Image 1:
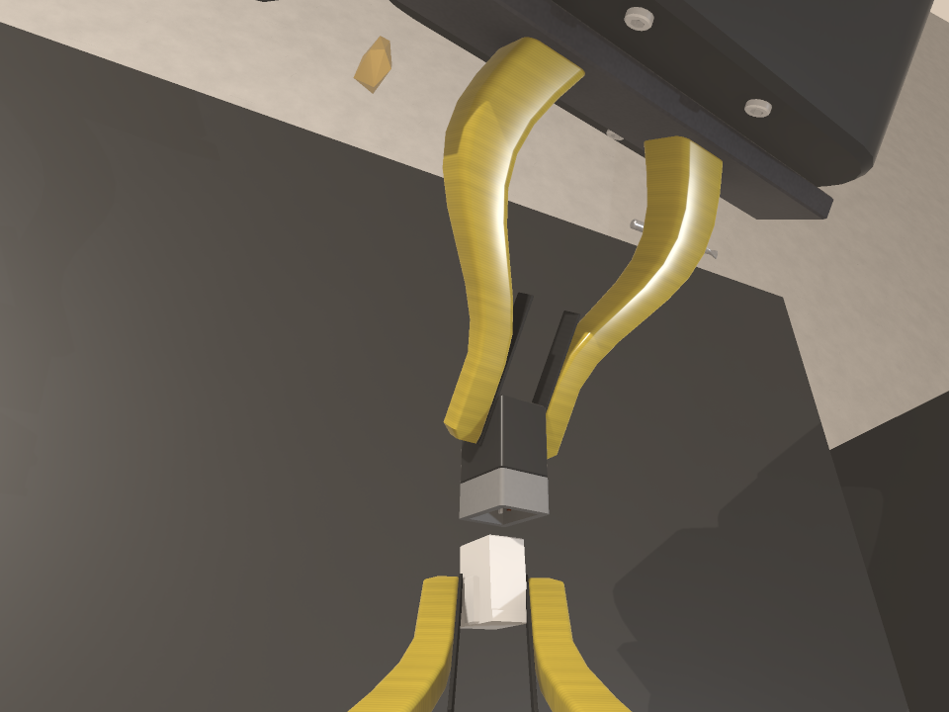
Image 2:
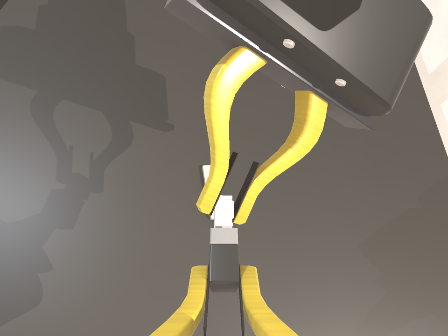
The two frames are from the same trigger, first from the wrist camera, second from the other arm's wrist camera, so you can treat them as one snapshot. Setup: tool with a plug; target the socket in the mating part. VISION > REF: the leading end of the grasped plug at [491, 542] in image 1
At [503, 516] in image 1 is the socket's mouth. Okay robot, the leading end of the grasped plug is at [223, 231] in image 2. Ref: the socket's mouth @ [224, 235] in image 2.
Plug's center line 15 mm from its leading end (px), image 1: [493, 617]
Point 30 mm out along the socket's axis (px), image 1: [503, 676]
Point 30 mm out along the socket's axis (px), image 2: [224, 182]
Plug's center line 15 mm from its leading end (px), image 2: [222, 204]
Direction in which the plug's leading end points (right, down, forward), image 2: [0.02, 0.83, -0.56]
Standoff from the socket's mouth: 4.4 mm
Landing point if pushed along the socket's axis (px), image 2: [223, 239]
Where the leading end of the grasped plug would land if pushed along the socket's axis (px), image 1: [491, 521]

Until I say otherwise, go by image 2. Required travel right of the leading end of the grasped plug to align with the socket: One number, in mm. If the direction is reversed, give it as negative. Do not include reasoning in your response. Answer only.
0.4

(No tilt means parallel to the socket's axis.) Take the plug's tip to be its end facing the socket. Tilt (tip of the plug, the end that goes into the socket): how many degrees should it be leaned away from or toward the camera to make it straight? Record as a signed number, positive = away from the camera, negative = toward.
-3°

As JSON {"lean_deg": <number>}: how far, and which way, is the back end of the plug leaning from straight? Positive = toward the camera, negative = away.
{"lean_deg": 3}

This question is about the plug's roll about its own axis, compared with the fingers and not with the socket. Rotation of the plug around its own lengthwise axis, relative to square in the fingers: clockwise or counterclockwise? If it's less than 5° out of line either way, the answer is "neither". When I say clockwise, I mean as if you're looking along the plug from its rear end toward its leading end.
Clockwise

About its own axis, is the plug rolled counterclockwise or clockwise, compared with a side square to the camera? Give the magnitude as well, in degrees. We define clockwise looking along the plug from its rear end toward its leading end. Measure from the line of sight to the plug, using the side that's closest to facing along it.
Counterclockwise, 4°

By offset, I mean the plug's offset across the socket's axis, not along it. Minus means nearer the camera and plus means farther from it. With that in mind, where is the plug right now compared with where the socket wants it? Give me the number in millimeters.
+4.9 mm

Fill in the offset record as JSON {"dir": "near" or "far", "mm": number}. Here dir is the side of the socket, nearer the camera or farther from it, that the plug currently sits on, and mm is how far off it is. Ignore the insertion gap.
{"dir": "far", "mm": 4.9}

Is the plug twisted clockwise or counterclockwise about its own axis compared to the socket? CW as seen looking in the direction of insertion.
Counterclockwise
